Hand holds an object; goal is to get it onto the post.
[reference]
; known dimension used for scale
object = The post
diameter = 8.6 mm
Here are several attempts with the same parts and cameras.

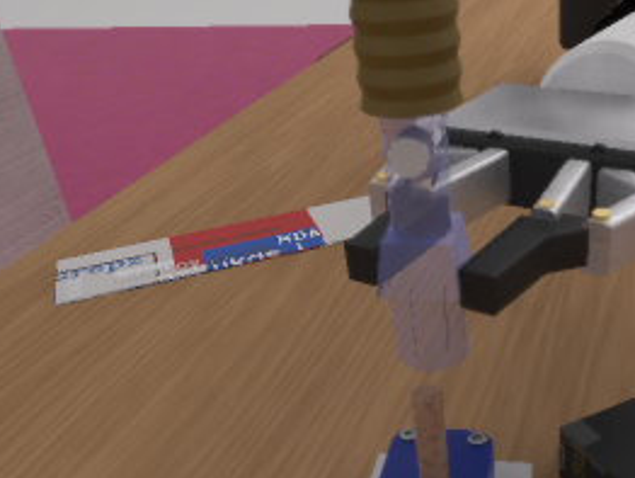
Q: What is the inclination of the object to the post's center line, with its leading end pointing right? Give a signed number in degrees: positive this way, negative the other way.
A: 0

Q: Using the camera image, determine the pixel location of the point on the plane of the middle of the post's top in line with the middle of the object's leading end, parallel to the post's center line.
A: (435, 387)

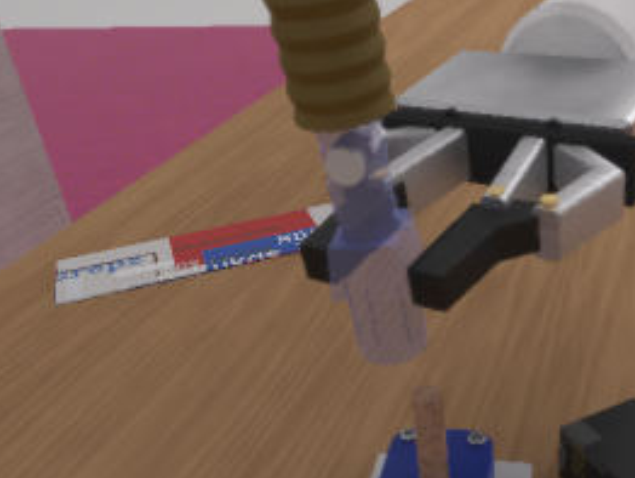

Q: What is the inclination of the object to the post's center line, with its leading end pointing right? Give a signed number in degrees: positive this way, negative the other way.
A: 4

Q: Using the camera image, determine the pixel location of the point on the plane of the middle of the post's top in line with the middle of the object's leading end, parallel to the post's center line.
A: (398, 377)

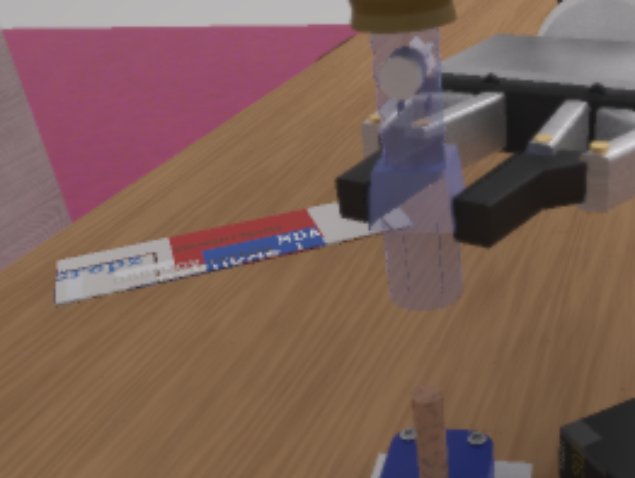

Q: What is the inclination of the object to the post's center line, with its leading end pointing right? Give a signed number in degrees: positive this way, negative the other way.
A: 0

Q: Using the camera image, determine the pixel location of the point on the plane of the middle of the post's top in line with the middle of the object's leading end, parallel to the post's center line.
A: (433, 377)

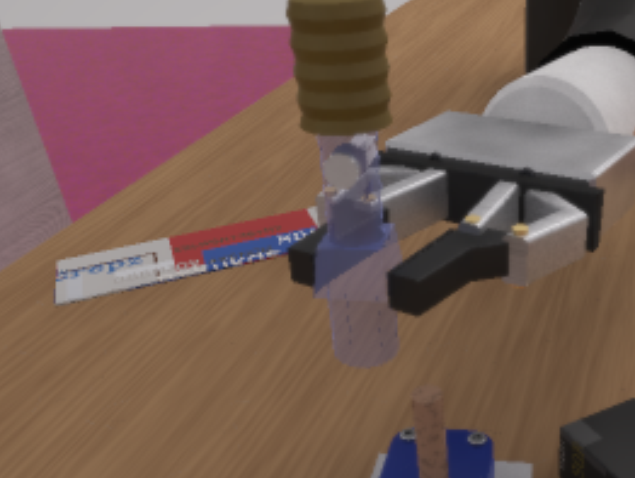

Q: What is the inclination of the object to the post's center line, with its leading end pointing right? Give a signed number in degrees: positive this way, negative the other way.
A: -2

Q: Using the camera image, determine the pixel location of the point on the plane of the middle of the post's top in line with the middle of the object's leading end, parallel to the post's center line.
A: (367, 358)

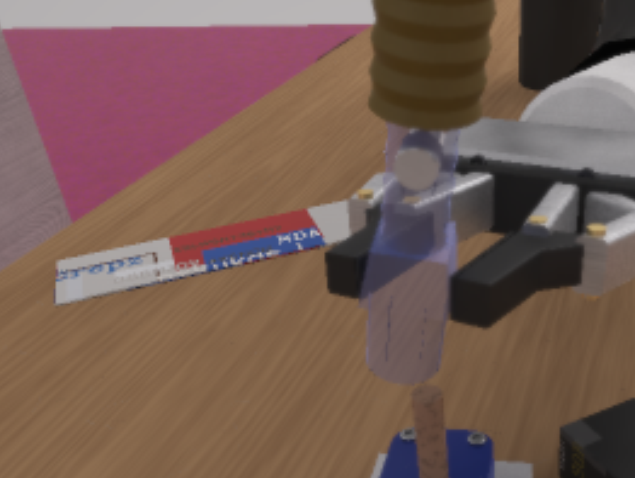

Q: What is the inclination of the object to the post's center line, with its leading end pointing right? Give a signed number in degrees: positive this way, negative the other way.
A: -9

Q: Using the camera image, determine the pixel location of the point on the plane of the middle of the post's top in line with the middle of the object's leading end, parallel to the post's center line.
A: (409, 412)
